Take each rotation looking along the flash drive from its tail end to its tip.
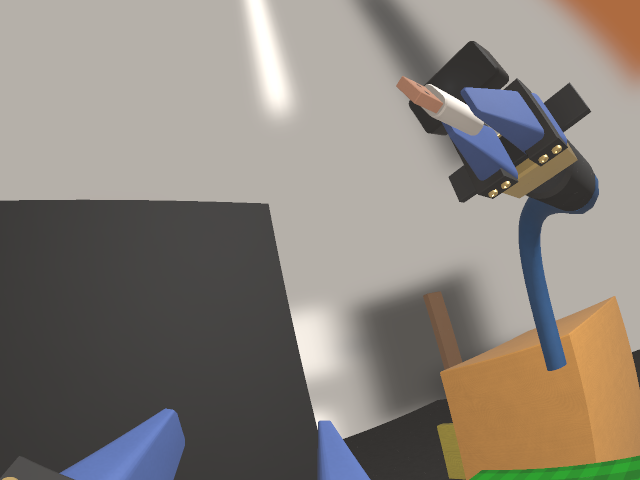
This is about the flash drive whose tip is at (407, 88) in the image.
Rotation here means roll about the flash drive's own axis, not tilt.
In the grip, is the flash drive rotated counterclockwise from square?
no
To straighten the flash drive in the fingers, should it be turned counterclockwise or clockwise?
counterclockwise
